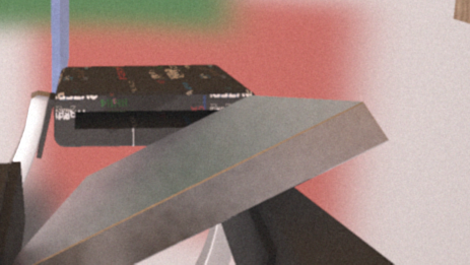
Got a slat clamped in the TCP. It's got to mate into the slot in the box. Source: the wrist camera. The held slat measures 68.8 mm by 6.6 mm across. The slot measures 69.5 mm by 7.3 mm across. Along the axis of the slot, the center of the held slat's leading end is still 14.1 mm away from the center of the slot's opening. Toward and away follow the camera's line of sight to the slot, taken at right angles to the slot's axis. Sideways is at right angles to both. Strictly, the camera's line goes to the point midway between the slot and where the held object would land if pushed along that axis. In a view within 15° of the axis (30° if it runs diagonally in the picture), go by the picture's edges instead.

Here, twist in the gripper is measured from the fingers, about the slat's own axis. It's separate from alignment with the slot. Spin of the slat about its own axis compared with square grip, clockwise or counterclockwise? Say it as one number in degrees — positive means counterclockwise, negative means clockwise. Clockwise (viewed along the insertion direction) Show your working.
Across its leading end, its midline runs from [90, 185] to [254, 103]
Square in the fingers, that would run from [81, 144] to [268, 145]
So it's rolled about 25° counterclockwise
Answer: +25
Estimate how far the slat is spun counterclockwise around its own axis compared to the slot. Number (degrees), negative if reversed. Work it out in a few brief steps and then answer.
Across its leading end, its midline runs from [90, 185] to [254, 103]
Matched to the slot, that would run from [81, 141] to [268, 147]
So it's rolled about 26° counterclockwise
Answer: +26
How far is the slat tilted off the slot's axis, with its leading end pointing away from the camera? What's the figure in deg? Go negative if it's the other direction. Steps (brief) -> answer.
If it were straight, the slat would be seen about 24° from end-on
It's seen about 6° from end-on
Its back end leans 24 - 6 = 18° toward the camera, so its leading end points away from the camera
Answer: +18
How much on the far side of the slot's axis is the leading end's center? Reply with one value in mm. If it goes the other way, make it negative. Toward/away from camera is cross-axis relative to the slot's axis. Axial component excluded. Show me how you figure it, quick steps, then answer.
Leading end at [171, 144], slot at [159, 119]
Gap along the axis ≈ 14.1 mm
Pushed straight in, it lands at [165, 130]
Its miss has a component of 12.3 px away from the camera
Scale that way ≈ 2.46 px/mm
Offset = 12.3 / 2.46 = 5.0 mm
Answer: +5.0
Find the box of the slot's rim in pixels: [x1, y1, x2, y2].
[74, 109, 245, 129]
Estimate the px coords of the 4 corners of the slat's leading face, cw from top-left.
[86, 176], [249, 95], [259, 111], [94, 193]
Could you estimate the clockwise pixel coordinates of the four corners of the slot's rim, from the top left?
[74, 111], [245, 109], [245, 127], [74, 129]
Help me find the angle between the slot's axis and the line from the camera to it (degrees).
21 deg
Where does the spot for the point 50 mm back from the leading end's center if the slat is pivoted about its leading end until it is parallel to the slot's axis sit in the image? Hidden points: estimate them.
[209, 222]
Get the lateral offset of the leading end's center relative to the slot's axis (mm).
5.0 mm
